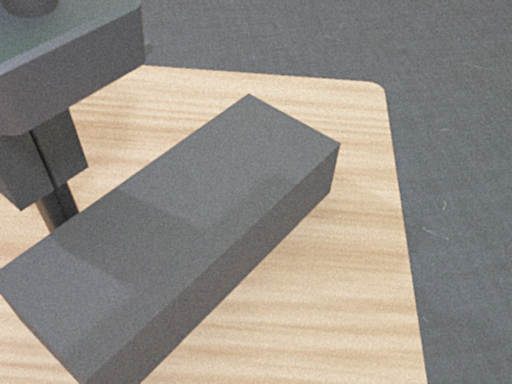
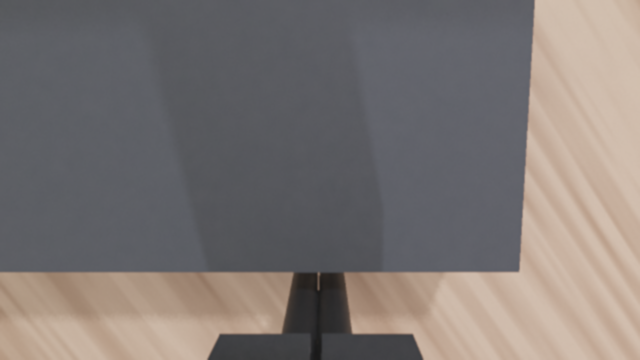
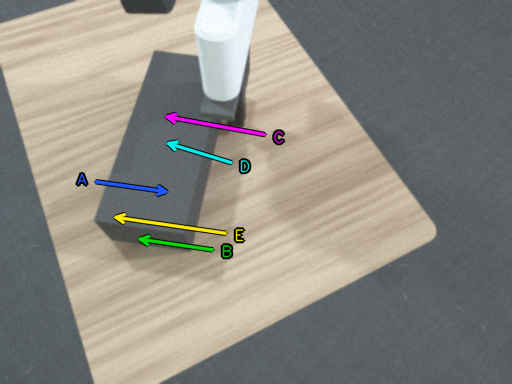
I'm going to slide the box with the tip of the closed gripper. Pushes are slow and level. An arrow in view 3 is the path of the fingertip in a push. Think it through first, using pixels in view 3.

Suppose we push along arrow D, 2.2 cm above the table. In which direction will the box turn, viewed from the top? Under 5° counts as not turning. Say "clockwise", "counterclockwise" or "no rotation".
Center of mass: [171, 144]
Path: [231, 162] to [168, 143]
The line of the push goes through the center of mass.
That leaves almost no lever to turn it.
Answer: no rotation
